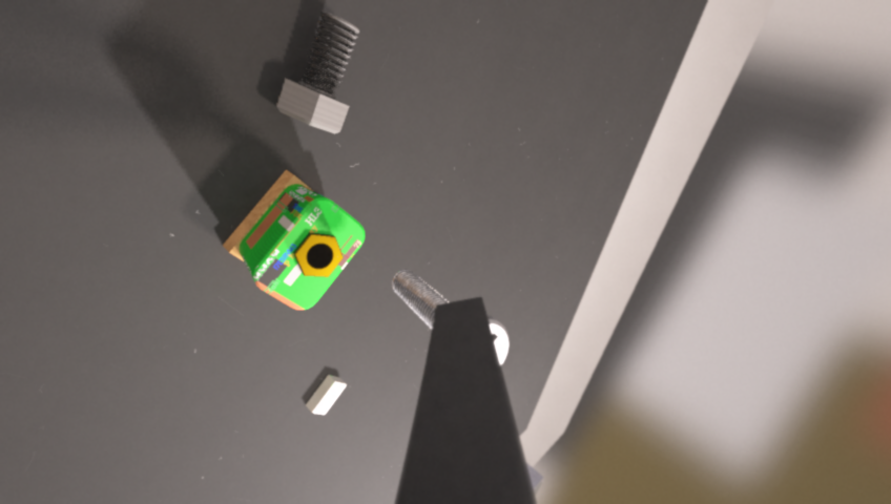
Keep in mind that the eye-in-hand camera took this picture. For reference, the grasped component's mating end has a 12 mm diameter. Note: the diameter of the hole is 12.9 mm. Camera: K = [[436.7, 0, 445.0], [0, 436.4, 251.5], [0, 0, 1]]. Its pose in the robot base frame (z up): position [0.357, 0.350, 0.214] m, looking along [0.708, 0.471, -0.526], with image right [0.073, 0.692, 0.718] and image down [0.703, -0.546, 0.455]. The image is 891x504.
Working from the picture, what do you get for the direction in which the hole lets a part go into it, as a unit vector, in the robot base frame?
[0.35, 0.16, -0.92]
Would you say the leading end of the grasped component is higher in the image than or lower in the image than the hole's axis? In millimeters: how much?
Lower, 7 mm
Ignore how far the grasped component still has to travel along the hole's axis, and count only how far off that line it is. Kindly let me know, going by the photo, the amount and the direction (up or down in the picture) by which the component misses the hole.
Down, 7 mm
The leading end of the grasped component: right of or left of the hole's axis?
Right
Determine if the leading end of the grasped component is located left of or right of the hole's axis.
Right
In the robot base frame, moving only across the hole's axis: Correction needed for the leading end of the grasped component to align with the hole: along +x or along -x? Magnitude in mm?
-x, 14 mm
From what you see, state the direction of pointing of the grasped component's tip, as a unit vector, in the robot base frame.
[0.36, 0.24, -0.90]
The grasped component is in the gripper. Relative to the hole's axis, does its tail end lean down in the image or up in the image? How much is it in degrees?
Down, 1°
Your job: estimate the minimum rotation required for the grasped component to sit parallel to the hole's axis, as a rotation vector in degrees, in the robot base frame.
[-4, 1, -2]
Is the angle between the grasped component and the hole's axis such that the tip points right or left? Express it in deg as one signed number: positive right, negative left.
5
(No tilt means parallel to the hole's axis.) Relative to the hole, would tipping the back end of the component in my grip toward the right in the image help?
Yes
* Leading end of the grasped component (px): (403, 281)
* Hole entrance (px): (320, 256)
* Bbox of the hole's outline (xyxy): [306, 243, 333, 269]
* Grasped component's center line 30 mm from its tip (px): (432, 308)
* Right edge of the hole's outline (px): (333, 254)
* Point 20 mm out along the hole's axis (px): (333, 268)
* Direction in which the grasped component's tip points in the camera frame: [-0.46, -0.29, 0.84]
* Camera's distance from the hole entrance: 21.4 cm
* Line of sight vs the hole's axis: 23°
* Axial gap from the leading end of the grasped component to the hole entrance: 33 mm
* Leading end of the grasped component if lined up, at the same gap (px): (343, 278)
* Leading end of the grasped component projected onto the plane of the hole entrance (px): (374, 260)
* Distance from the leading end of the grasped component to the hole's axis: 28 mm
